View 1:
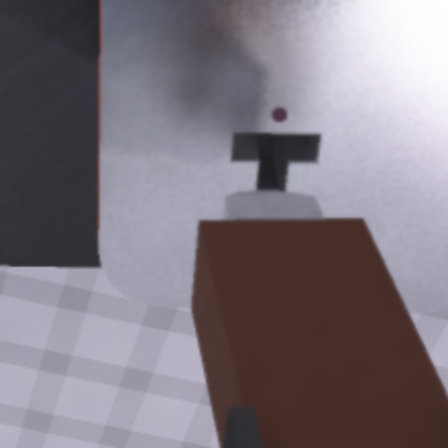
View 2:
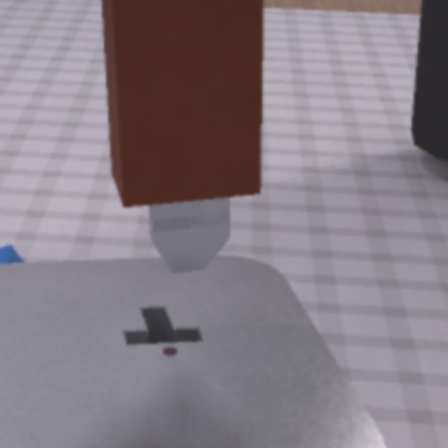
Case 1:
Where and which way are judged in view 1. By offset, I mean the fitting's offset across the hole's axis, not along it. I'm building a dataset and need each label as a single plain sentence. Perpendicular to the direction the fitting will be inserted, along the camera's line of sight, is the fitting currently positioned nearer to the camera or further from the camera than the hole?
It is positioned nearer to the camera.
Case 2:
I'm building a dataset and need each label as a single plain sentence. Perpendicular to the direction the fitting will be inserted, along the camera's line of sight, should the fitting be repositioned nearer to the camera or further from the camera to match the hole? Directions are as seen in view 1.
It should be repositioned further from the camera.
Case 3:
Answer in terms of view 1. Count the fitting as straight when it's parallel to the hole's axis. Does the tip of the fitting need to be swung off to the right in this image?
Yes.
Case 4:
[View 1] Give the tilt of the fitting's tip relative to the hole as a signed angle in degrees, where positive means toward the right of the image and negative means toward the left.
-4°
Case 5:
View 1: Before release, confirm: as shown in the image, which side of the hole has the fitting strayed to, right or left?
Left
